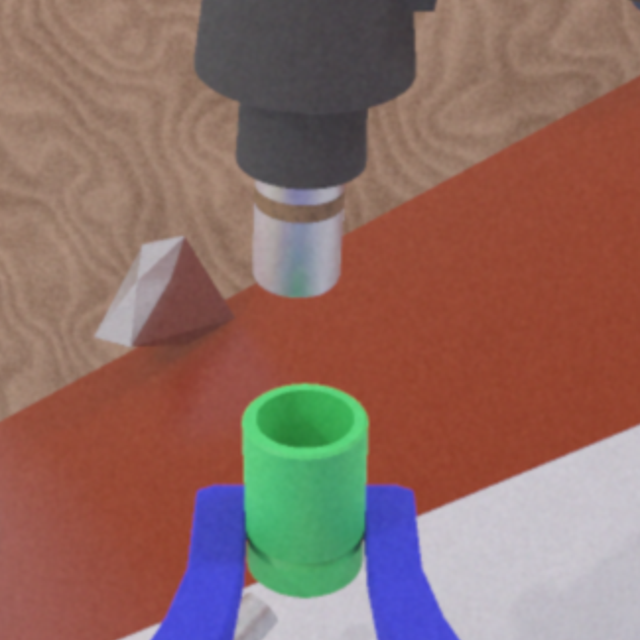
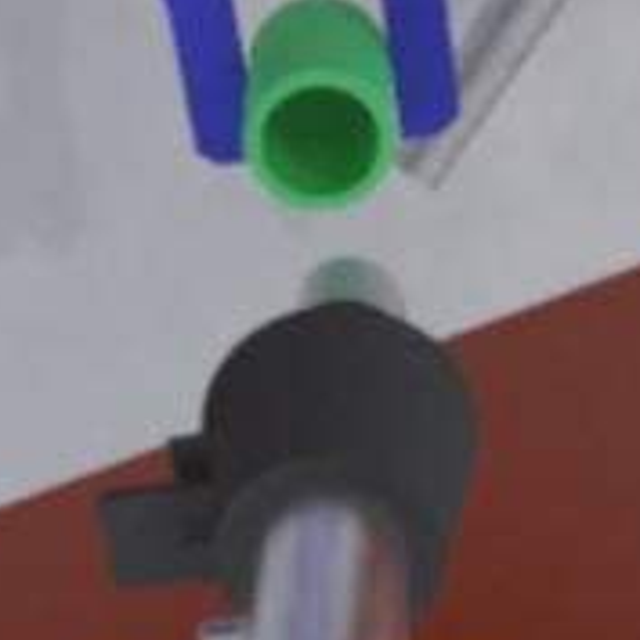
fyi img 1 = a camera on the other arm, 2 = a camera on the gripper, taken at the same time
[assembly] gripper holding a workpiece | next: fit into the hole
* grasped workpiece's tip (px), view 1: [296, 275]
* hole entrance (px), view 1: [305, 418]
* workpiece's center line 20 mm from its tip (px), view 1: [302, 122]
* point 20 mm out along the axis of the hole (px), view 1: [305, 273]
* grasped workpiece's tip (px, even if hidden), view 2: [350, 304]
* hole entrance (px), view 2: [320, 142]
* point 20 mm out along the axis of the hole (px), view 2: [320, 224]
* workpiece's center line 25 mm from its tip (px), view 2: [340, 422]
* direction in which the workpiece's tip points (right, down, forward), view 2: [0.06, -0.50, 0.87]
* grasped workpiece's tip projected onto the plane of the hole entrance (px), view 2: [348, 249]
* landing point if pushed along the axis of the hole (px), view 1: [296, 363]
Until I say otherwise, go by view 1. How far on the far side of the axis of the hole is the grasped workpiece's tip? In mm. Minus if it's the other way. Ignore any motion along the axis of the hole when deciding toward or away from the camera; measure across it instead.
11.9
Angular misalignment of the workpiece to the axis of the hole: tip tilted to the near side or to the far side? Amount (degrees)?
far side, 2°
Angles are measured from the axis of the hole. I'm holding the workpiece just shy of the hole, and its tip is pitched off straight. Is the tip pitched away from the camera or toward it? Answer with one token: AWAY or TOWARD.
AWAY
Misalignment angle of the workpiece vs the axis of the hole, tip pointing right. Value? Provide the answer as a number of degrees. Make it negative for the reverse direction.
-2
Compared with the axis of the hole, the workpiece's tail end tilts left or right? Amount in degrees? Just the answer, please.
right, 2°
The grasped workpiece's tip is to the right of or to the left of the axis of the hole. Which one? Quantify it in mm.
left, 1.1 mm
